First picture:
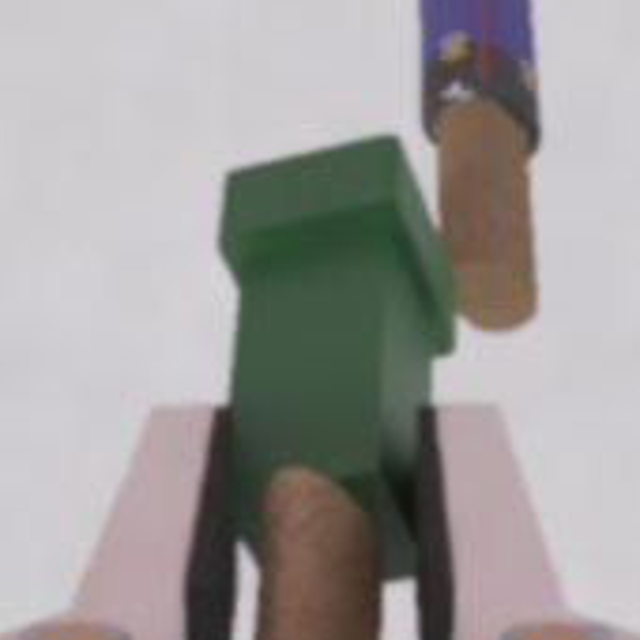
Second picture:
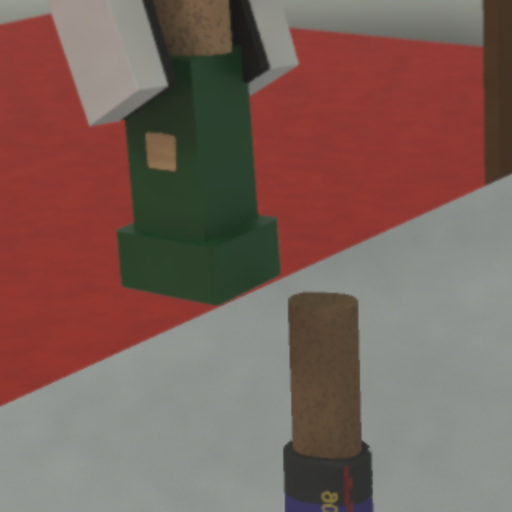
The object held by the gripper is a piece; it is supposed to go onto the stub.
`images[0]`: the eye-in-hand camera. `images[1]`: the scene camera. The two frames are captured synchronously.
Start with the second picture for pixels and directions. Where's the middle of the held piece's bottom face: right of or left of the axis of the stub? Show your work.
Leading end at [201, 280], stub at [322, 300]
Gap along the axis ≈ 3.0 mm
Pushed straight on, it lands at [201, 299]
Its miss has a component of 120.7 px left
Scale that way ≈ 6.58 px/mm
Offset = 120.7 / 6.58 = 18.3 mm
Answer: left
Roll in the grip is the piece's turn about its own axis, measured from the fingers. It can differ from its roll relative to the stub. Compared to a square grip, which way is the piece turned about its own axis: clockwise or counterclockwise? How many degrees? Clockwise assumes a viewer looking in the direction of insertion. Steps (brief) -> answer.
Across its leading end, its midline runs from [152, 271] to [252, 290]
Square in the fingers, that would run from [167, 266] to [237, 296]
So it's rolled about 18° counterclockwise
Answer: counterclockwise, 18°
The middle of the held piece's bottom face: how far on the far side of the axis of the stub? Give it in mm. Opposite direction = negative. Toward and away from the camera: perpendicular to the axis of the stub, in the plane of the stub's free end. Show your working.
The second picture: leading end at [201, 280], stub at [322, 300]
The first picture: leading end at [342, 228], stub at [489, 297]
Let g be the gap along the axis, d the offset away from the second picture's camera, and s the offset to the right in the second picture
s ≈ -18.3 mm
In the second picture it looks 3.2 mm out along the axis: 0.94 g + 0.34 d + 0.01 s = 3.2
In the first picture it looks -7.0 mm out along the axis: 0.72 g - 0.54 d + 0.44 s = -7.0
Solving: g = 2.9 mm, d = 1.9 mm
Answer: 1.9
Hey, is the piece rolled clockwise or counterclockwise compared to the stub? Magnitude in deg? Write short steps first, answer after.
Across its leading end, its midline runs from [152, 271] to [252, 290]
Matched to the stub, that would run from [141, 278] to [262, 282]
So it's rolled about 21° clockwise
Answer: clockwise, 21°
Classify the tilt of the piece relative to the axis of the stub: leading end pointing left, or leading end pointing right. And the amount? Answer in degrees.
right, 2°
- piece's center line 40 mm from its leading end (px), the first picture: [323, 578]
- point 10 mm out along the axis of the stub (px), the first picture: [493, 375]
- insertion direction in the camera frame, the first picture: [0.03, -0.77, 0.64]
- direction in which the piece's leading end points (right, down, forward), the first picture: [0.05, -0.75, 0.66]
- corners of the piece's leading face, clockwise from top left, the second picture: [117, 287], [185, 256], [284, 274], [218, 307]
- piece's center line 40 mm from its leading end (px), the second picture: [180, 23]
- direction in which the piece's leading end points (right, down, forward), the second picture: [0.08, 0.98, 0.18]
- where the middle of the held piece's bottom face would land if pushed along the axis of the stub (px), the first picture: [343, 205]
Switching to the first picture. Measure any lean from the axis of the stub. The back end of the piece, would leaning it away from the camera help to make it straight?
Yes
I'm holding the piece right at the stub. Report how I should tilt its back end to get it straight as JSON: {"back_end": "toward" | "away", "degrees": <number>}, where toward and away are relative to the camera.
{"back_end": "away", "degrees": 2}
